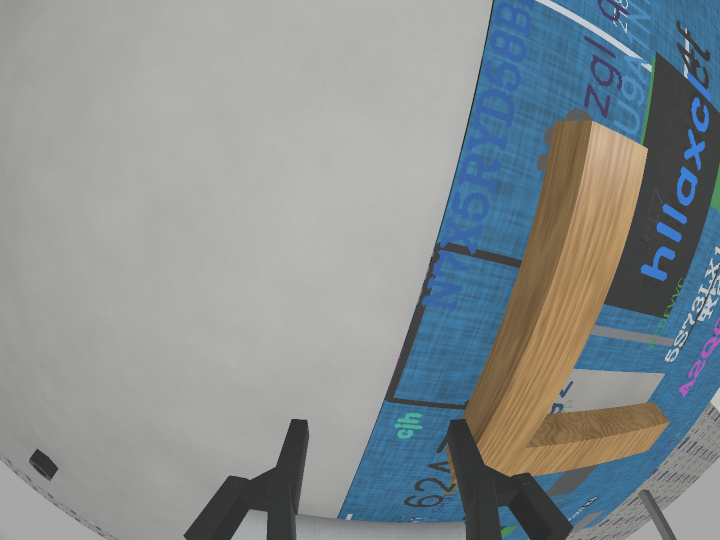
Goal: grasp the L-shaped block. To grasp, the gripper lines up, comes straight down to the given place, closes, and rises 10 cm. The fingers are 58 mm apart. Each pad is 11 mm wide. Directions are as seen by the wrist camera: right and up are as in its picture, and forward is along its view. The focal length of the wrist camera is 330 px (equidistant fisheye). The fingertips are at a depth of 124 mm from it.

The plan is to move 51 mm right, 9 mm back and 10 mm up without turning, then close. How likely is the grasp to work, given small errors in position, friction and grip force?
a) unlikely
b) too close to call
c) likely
c
